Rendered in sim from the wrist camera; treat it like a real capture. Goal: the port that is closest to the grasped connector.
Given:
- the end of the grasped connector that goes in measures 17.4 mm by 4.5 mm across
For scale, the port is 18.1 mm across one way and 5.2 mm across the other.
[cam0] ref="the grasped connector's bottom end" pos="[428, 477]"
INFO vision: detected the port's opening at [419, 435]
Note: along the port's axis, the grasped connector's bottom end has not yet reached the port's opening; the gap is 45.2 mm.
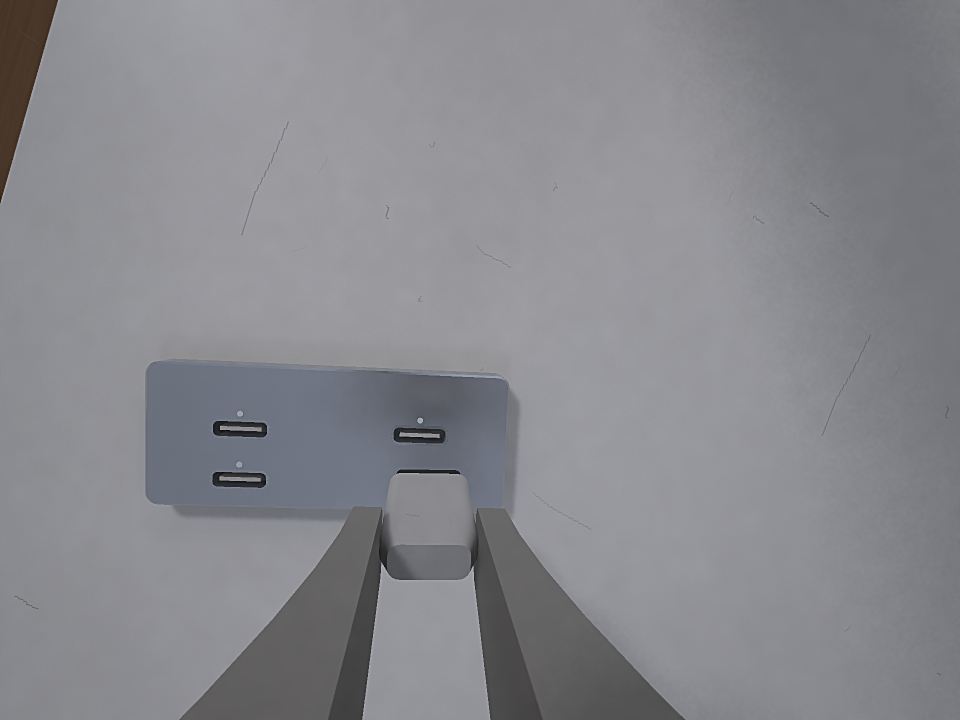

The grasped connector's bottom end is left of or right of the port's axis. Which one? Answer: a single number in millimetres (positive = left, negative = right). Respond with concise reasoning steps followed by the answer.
Tip at [428, 477], port at [419, 435]
Gap along the axis ≈ 45.2 mm
Pushed straight in, it lands at [429, 441]
Its miss has a component of 9.9 px right
Scale that way ≈ 2.87 px/mm
Offset = 9.9 / 2.87 = 3.4 mm
=> -3.4

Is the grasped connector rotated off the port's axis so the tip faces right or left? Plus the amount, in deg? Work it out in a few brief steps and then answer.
Tip at [428, 477]
30 mm back along its center line: [428, 525]
If it were straight, that would be at [427, 515]
The difference has a component of 1.2 px right
At about 4.52 px/mm, that's 1.2 / 4.52 = 0.3 mm
Its tail end leans asin(0.3 / 30) = 1° that way, so its tip points left
=> 1° left

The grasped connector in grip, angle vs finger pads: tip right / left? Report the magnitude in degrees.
0°

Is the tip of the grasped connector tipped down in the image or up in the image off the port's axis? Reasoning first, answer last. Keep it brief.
Tip at [428, 477]
30 mm back along its center line: [428, 525]
If it were straight, that would be at [427, 515]
The difference has a component of 10.2 px down in the image
At about 4.38 px/mm, that's 10.2 / 4.38 = 2.3 mm
Its tail end leans asin(2.3 / 30) = 4° that way, so its tip points up in the image
=> Up

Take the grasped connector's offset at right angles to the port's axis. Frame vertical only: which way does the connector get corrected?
Toward the top

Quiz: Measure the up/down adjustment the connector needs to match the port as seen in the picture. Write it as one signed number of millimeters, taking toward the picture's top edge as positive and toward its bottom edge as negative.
+2.0 mm
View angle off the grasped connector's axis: 20°
